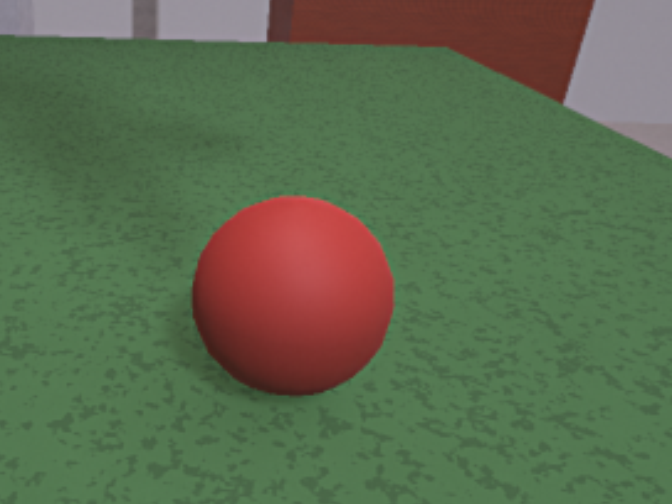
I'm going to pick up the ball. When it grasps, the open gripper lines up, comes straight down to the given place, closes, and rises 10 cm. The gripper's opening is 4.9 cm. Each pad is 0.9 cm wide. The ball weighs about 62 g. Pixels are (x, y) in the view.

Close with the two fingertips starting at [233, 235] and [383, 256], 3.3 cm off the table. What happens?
A finger catches its edge, and pushes it aside.
